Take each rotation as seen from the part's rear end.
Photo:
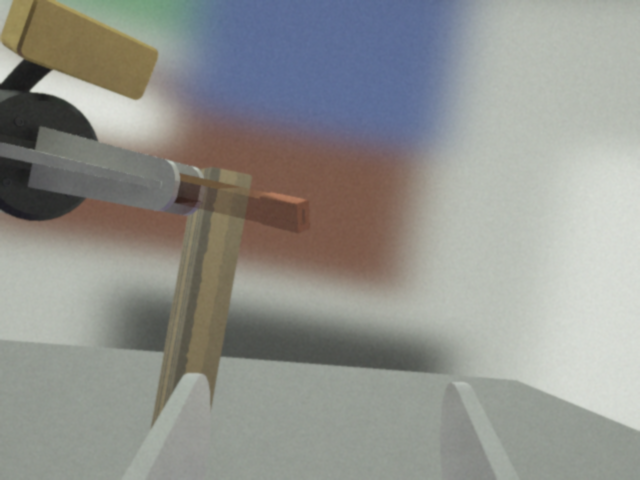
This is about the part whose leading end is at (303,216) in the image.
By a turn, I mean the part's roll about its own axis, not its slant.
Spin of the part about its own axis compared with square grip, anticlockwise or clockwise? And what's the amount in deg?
clockwise, 22°
